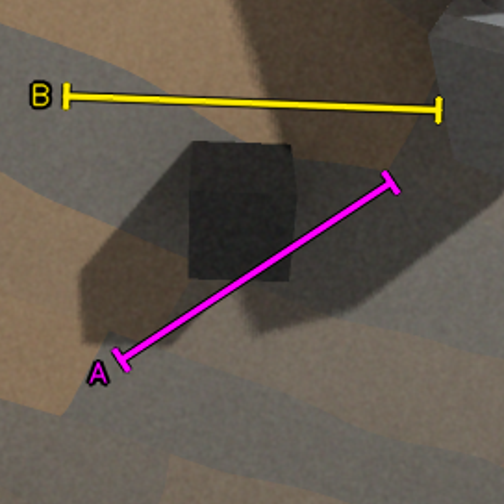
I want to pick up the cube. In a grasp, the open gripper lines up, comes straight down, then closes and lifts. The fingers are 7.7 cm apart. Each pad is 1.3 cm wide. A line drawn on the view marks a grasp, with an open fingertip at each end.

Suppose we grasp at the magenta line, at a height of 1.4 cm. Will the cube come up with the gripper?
No
